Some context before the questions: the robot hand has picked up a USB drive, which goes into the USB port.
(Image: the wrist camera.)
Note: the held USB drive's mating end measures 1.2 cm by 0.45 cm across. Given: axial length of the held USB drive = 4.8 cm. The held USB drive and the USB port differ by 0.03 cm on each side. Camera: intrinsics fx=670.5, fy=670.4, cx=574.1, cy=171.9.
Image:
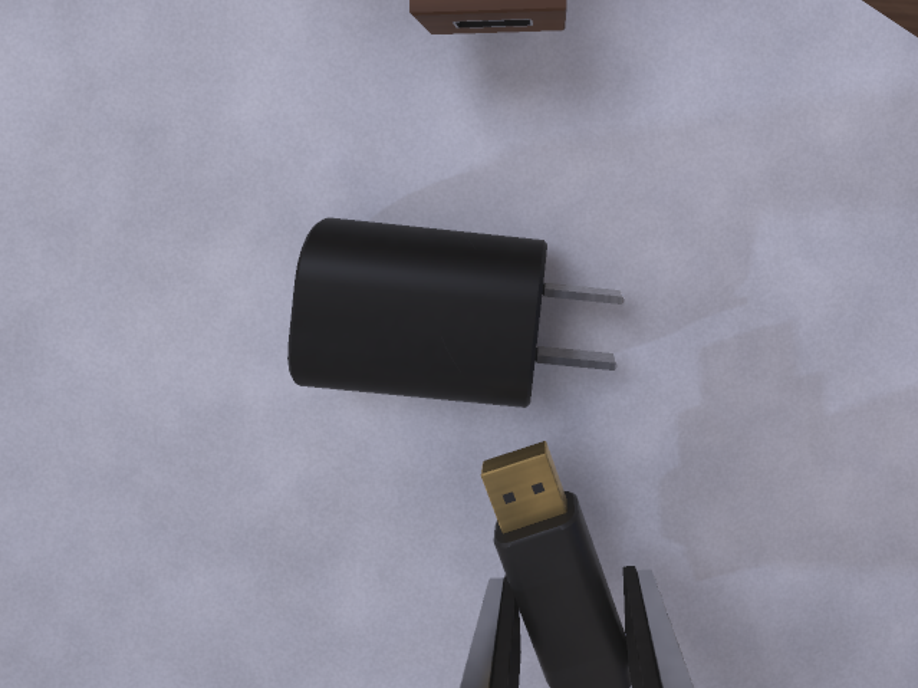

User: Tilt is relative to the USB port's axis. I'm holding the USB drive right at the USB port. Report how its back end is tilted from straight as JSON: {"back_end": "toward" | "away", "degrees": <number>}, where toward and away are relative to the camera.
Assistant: {"back_end": "away", "degrees": 6}

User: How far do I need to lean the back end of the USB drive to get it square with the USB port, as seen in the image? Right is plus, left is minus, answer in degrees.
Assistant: -16°

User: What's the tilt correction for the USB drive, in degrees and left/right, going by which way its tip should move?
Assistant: 16° right

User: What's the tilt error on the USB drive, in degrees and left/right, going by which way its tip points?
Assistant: 16° left
